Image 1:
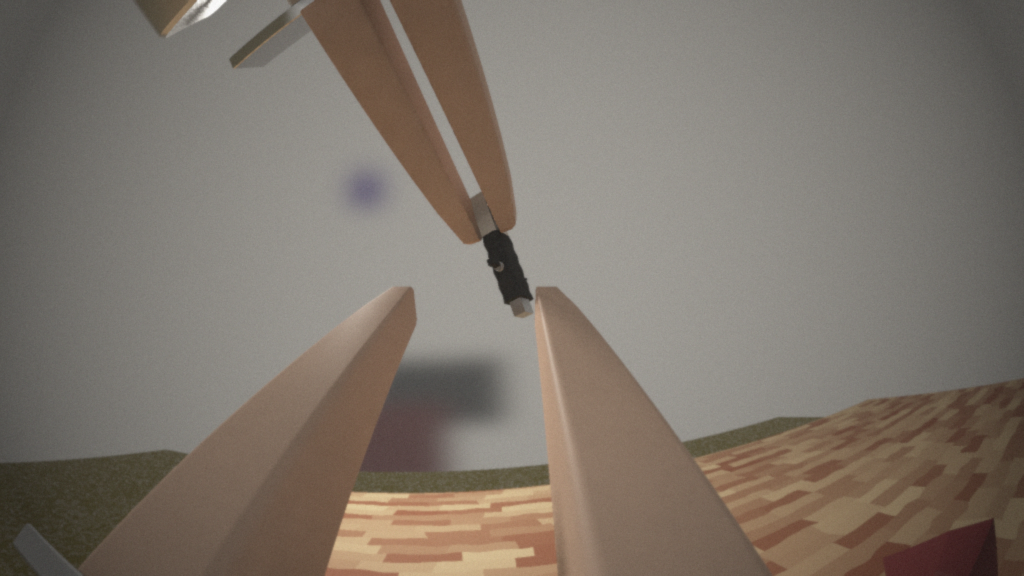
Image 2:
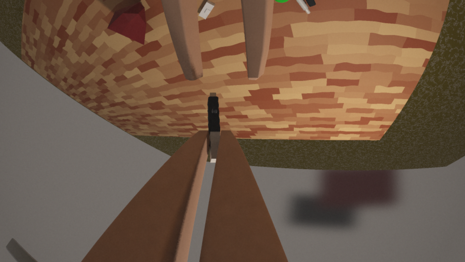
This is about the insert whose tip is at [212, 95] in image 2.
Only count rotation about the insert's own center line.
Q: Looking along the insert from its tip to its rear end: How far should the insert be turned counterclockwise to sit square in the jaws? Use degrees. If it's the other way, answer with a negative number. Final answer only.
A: -11
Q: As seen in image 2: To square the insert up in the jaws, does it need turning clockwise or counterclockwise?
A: Counterclockwise
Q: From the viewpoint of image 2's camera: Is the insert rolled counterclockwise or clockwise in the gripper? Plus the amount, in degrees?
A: Clockwise, 11°
